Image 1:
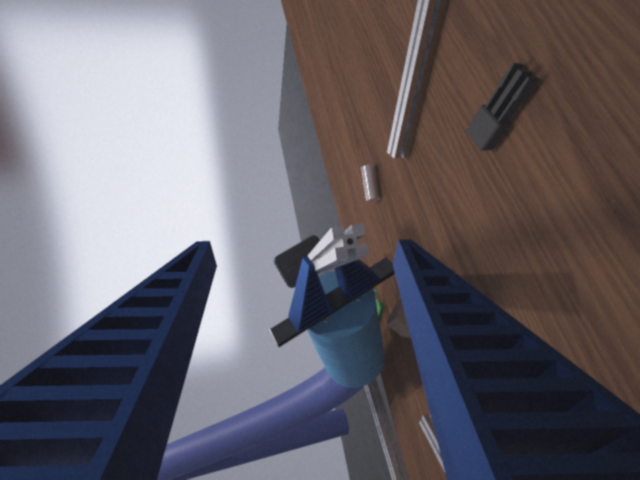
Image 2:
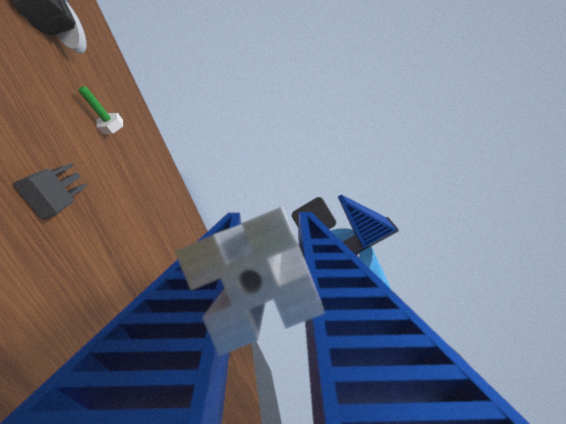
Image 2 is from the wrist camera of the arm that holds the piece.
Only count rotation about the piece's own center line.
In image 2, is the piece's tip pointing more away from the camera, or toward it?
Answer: away
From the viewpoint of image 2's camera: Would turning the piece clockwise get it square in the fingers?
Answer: yes
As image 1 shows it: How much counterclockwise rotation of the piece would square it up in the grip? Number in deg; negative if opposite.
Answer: +22
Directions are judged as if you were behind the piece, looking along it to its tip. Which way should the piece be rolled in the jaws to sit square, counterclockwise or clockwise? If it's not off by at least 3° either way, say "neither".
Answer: clockwise
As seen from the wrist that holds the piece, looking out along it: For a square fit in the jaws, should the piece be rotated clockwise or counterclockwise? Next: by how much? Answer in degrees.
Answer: 22° clockwise
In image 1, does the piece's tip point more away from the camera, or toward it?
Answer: toward
